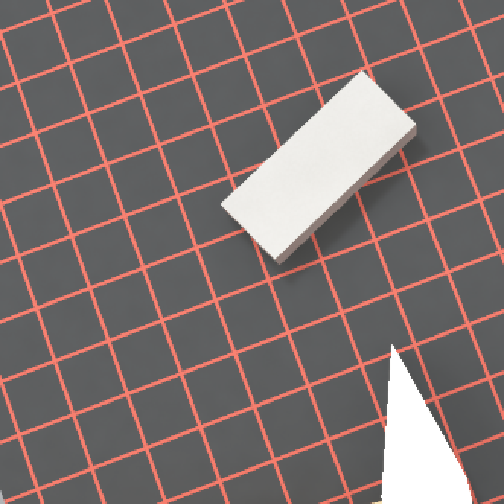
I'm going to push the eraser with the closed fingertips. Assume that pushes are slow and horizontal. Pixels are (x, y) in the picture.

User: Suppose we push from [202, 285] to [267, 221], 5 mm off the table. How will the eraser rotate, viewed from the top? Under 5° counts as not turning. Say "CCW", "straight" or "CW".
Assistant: straight
